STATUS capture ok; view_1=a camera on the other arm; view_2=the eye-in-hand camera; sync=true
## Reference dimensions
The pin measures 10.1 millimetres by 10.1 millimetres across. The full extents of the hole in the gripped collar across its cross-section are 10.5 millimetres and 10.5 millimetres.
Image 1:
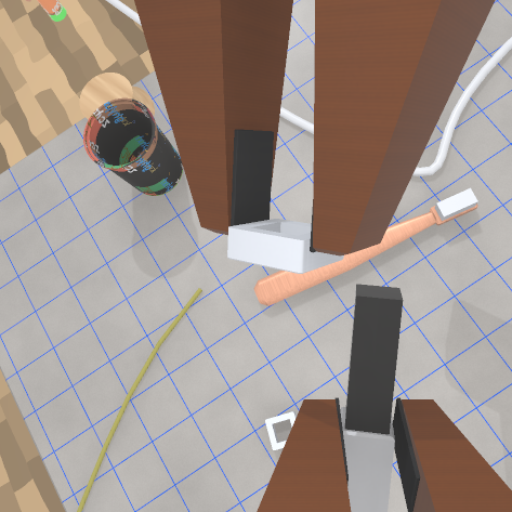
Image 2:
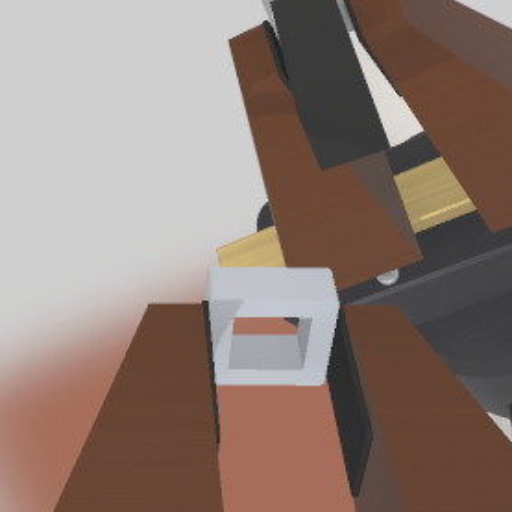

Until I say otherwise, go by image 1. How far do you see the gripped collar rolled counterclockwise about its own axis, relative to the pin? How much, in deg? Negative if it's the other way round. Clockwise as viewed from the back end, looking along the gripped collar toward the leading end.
-25

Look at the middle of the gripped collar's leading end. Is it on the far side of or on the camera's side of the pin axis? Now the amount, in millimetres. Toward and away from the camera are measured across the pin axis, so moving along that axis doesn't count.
16.9 mm to the camera's side

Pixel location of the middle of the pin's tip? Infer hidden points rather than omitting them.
(378, 291)

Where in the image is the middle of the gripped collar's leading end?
(286, 259)

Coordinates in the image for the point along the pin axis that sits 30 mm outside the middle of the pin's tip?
(391, 157)

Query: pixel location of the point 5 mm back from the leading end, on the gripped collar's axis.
(288, 234)

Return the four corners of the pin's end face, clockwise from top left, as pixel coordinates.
(356, 283), (399, 287), (403, 300), (356, 295)

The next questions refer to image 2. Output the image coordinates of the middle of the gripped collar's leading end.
(264, 309)

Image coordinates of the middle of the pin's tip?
(345, 133)

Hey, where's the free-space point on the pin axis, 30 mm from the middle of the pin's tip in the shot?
(397, 300)

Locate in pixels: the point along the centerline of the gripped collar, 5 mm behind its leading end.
(268, 337)

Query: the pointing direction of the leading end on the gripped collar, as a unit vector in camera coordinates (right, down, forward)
[-0.01, -0.54, 0.84]

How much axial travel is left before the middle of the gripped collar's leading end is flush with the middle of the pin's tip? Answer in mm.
9.7 mm

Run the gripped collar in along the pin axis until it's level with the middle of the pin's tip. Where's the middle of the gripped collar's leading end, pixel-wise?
(256, 259)

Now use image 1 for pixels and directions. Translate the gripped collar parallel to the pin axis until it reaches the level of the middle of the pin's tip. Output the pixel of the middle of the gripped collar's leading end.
(283, 306)

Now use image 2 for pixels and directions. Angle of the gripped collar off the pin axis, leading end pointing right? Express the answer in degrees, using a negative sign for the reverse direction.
0
